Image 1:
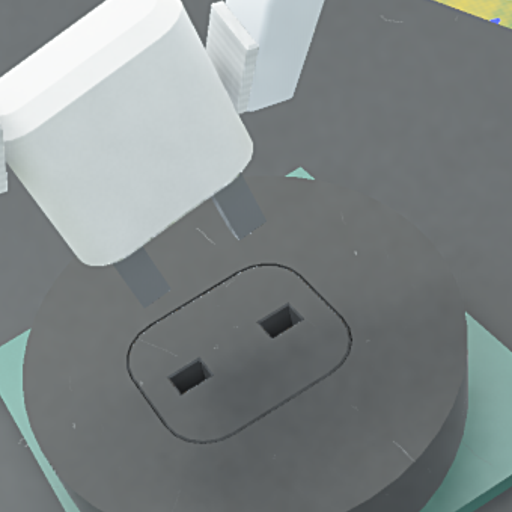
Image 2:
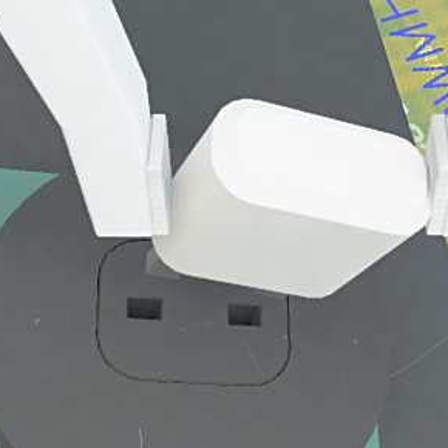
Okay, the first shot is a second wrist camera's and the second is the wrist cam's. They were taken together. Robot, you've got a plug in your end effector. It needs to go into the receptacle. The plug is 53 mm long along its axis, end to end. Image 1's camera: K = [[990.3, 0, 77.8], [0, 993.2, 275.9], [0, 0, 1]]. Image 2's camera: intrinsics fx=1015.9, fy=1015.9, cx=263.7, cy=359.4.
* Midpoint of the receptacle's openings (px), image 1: (235, 348)
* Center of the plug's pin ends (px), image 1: (201, 261)
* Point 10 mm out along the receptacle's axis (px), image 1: (226, 318)
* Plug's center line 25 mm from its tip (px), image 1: (145, 171)
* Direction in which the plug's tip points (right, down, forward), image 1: [0.47, 0.61, 0.64]
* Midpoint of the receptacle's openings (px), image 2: (195, 311)
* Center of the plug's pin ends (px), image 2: (215, 277)
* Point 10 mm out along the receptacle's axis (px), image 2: (203, 290)
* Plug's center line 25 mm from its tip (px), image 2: (263, 230)
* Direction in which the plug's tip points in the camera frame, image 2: [-0.38, 0.26, 0.89]
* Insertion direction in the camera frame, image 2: [-0.23, 0.39, 0.89]
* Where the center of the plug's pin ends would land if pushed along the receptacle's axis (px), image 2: (195, 328)
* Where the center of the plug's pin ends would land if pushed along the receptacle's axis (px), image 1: (224, 335)
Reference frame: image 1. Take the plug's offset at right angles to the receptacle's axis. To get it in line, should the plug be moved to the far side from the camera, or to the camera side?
To the camera side, 4.0 mm.
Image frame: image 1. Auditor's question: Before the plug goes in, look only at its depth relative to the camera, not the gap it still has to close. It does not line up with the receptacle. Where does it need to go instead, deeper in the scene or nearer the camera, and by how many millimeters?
Nearer the camera, 4.0 mm
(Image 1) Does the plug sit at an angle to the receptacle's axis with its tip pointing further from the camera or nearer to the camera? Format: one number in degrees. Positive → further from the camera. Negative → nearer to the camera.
-4.0
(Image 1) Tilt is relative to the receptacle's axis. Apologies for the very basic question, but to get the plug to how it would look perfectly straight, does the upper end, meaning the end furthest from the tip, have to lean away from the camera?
No
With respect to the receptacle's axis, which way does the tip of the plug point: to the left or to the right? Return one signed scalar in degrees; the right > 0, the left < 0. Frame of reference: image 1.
10.7
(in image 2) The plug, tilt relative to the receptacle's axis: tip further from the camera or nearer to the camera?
Further
